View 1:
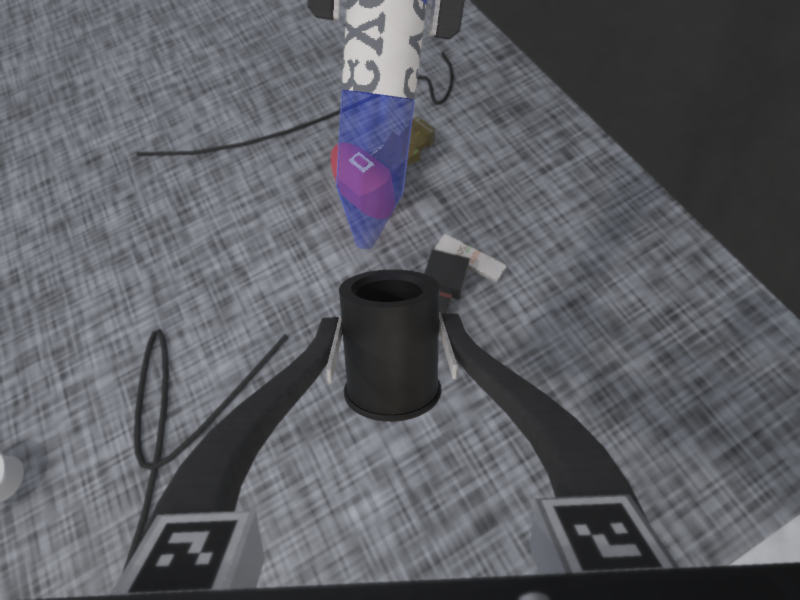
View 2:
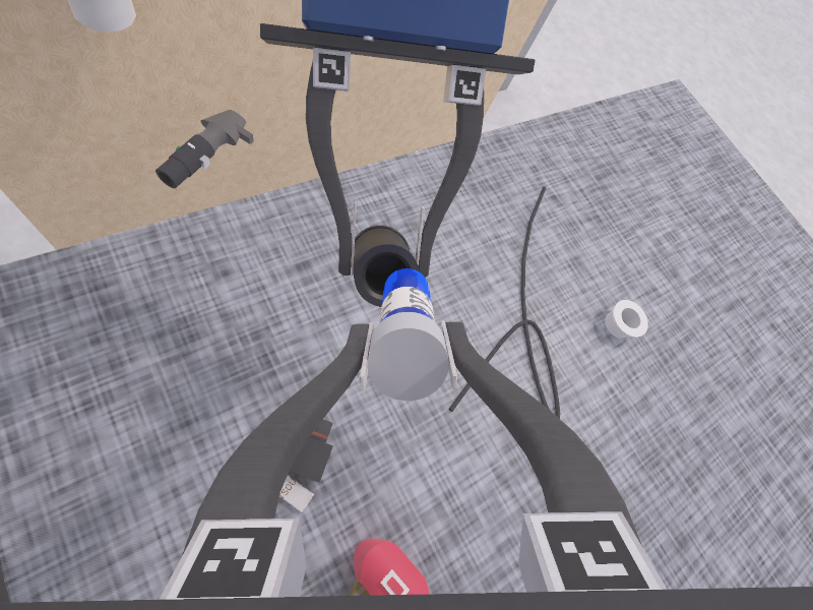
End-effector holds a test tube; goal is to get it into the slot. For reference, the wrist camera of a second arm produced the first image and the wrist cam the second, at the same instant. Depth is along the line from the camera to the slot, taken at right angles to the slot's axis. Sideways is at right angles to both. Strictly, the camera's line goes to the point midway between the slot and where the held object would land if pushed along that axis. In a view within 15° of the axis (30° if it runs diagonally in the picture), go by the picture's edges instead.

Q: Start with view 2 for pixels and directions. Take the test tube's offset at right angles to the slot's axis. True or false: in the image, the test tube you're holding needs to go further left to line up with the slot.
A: True

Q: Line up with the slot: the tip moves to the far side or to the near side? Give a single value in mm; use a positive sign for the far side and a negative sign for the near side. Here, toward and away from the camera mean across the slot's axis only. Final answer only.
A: +0.6

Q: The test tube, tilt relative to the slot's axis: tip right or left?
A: Right

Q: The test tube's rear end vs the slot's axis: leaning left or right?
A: Left

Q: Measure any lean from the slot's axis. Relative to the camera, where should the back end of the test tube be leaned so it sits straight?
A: Away from the camera

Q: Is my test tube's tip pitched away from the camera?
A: Yes.
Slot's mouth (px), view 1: (389, 286)
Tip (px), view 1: (364, 246)
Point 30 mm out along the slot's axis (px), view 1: (386, 203)
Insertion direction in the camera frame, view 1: [0.02, 0.91, 0.40]
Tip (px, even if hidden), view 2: (406, 278)
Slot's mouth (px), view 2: (387, 276)
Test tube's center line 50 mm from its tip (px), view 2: (407, 313)
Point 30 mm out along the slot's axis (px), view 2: (393, 295)
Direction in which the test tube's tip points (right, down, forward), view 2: [-0.01, -0.35, 0.94]
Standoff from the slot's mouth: 16.7 mm
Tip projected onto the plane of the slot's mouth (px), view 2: (401, 269)
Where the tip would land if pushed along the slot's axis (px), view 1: (367, 291)
